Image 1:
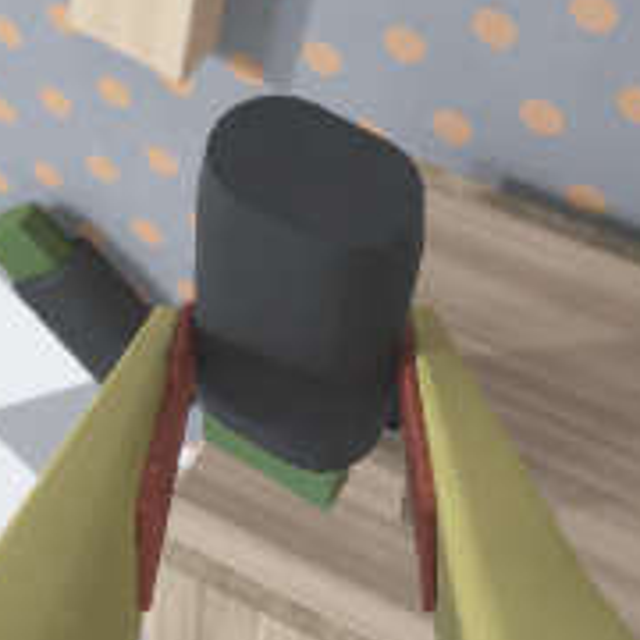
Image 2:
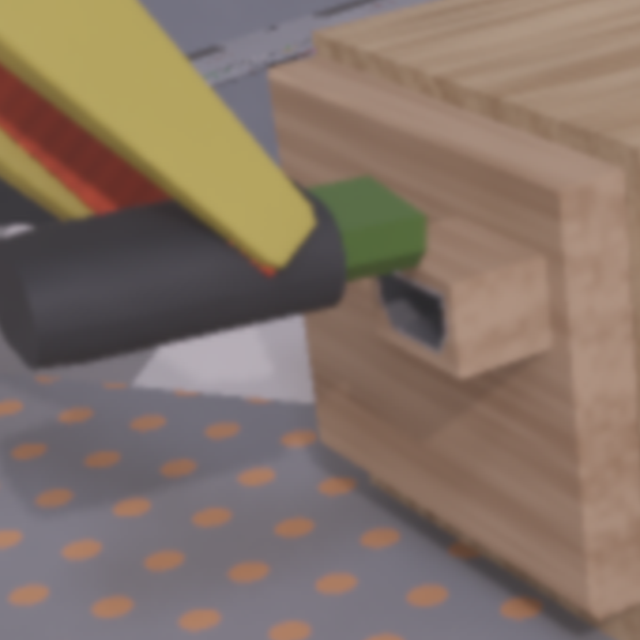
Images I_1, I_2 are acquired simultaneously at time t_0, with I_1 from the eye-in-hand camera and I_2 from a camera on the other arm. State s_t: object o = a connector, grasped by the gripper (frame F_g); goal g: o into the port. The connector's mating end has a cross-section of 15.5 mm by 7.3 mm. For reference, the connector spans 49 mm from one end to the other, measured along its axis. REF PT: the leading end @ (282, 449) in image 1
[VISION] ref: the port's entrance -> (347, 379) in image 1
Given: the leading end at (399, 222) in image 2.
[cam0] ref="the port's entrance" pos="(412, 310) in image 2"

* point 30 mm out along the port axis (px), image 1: (359, 204)
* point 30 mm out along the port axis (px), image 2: (199, 378)
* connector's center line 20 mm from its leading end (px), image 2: (247, 255)
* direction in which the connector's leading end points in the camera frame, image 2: [0.88, -0.28, 0.38]
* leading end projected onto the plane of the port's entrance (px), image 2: (409, 219)
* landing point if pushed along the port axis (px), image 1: (282, 456)
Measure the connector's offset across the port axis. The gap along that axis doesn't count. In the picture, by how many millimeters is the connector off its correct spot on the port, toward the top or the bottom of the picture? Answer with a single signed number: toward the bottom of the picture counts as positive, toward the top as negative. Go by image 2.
-10 mm
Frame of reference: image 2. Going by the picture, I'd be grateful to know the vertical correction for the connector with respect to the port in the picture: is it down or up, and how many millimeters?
Down, 10 mm
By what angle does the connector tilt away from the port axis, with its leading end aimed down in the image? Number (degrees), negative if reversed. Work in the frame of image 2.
4
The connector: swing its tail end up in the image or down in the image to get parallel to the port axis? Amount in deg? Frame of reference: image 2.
4 degrees down
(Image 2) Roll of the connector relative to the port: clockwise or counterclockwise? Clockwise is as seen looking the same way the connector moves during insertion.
clockwise
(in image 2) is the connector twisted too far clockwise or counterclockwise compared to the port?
clockwise
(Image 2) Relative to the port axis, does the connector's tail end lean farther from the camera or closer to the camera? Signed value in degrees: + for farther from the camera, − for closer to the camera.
3
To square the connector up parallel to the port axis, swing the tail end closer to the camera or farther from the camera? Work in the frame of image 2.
closer
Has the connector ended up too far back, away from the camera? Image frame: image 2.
No
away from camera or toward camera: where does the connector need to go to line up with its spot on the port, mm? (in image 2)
away from camera, 6 mm
